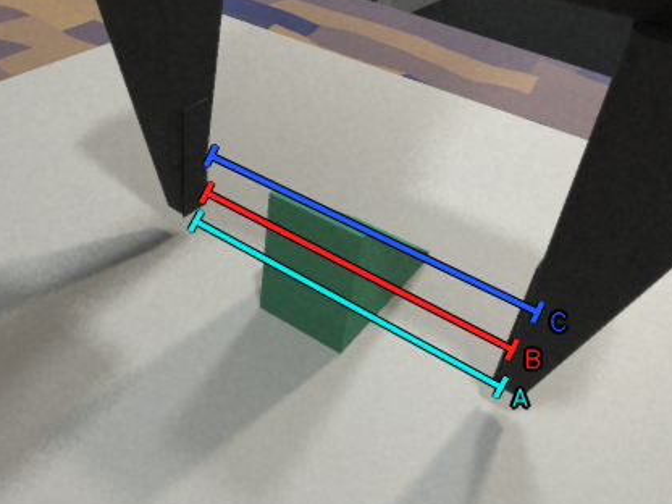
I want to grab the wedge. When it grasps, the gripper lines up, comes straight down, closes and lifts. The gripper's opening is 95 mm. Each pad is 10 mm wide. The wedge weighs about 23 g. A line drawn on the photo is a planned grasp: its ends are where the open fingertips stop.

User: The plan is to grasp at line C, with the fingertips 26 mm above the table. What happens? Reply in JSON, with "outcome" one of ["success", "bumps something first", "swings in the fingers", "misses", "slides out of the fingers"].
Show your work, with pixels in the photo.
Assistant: Open fingertips: (210, 155) and (537, 312)
Way in: clear.
The fingers overlap it by 4 mm from their tips.
Width at the pads: 25 mm
Once gripped, the pads press on it head-on.
Weight: about 23 g
Center of mass: (341, 259), 3 mm horizontally from the middle of where it's gripped
The pads can hold that.
Answer: {"outcome": "success"}
